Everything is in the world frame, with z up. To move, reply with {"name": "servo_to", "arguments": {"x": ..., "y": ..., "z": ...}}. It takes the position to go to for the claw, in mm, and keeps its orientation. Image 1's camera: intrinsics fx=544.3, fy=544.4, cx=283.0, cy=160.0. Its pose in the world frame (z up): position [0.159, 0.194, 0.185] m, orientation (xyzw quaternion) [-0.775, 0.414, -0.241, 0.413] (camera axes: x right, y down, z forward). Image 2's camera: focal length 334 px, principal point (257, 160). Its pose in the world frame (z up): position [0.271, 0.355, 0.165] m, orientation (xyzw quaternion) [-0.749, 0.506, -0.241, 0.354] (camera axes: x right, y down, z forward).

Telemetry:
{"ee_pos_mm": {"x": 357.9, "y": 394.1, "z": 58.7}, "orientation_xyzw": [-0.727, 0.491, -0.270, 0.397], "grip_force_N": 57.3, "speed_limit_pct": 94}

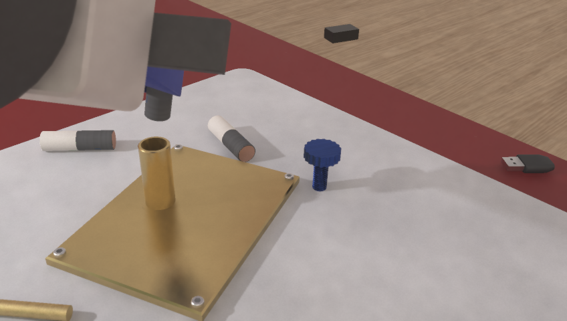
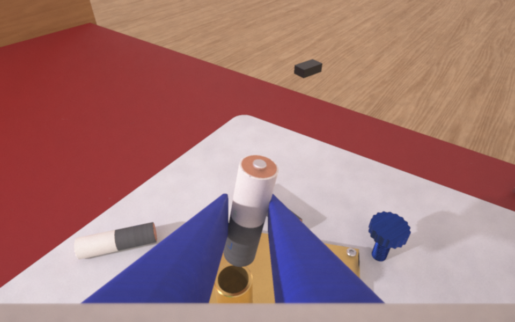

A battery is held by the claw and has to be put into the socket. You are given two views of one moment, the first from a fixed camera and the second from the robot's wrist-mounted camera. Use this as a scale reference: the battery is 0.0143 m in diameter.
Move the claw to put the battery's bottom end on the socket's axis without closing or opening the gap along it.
{"name": "servo_to", "arguments": {"x": 355.7, "y": 397.0, "z": 58.7}}
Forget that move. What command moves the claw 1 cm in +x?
{"name": "servo_to", "arguments": {"x": 367.9, "y": 394.1, "z": 58.7}}
